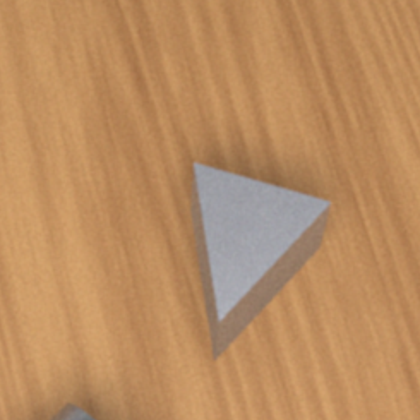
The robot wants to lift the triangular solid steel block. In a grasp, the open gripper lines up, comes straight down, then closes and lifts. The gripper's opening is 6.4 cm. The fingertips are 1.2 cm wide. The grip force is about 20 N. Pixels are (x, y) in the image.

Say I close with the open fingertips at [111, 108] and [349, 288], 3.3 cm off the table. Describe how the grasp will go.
The fingers miss it, and close on air.
